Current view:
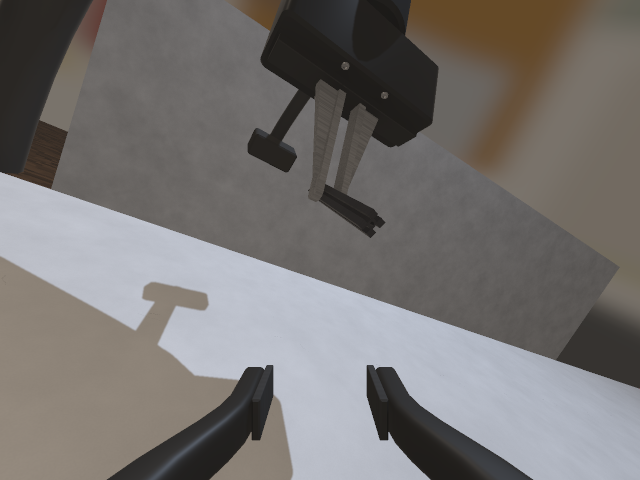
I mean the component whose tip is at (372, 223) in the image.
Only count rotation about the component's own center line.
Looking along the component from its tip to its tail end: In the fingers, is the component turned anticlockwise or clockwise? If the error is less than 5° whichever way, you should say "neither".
clockwise
